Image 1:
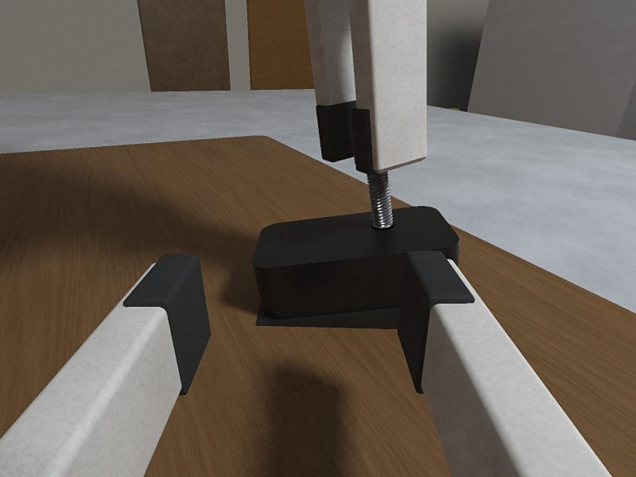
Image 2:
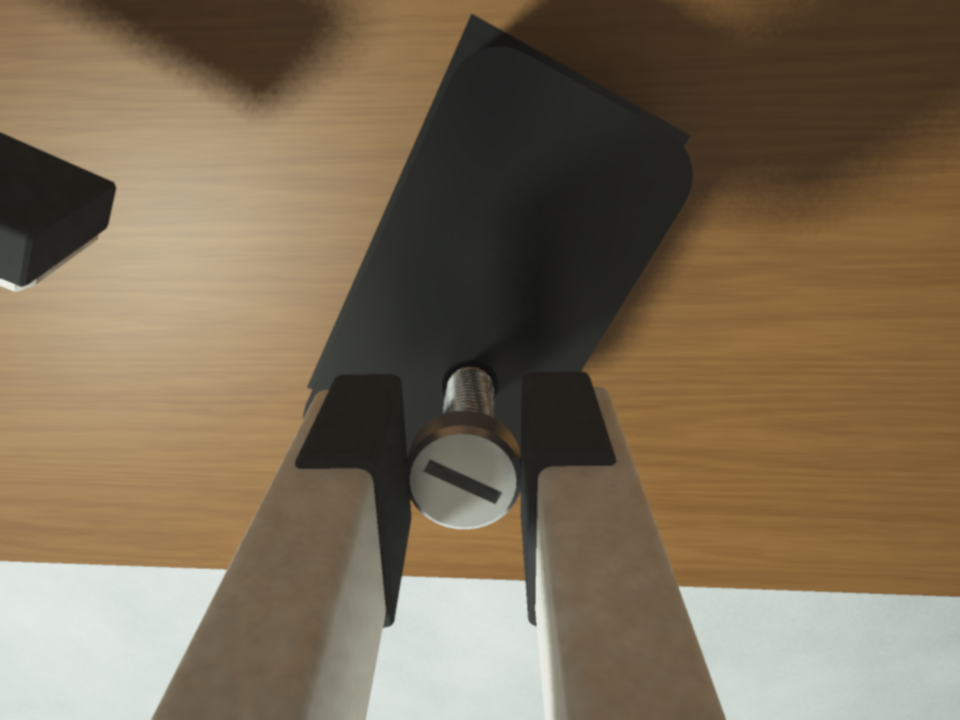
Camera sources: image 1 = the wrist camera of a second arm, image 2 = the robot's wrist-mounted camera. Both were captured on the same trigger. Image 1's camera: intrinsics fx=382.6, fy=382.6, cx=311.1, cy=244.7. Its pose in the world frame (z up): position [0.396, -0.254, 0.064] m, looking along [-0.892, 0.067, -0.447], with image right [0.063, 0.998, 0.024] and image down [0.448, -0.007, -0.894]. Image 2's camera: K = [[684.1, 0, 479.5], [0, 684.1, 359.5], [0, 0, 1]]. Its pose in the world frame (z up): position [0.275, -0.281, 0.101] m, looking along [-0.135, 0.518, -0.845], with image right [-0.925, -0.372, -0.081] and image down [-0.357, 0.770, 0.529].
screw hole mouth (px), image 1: [382, 225]
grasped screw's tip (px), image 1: [383, 224]
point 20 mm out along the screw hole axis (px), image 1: [380, 176]
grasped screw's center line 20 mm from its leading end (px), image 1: [377, 176]
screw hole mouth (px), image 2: [470, 385]
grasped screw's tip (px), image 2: [470, 387]
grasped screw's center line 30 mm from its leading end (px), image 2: [463, 475]
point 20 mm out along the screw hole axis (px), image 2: [467, 446]
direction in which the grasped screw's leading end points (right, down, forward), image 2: [0.02, -0.34, 0.94]
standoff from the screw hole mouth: 0.4 mm
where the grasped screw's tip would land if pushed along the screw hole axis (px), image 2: [470, 386]
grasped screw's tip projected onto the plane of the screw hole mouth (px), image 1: [383, 225]

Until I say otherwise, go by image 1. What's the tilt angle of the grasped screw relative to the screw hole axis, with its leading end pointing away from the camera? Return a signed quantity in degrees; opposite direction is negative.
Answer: 2

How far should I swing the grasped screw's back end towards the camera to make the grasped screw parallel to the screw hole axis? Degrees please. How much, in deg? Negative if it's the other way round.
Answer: -2

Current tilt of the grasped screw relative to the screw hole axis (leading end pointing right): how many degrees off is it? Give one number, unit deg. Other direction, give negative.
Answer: 3

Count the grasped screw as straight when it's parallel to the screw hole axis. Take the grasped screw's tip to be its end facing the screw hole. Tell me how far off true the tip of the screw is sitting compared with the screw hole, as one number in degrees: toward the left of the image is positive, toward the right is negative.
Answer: -3°
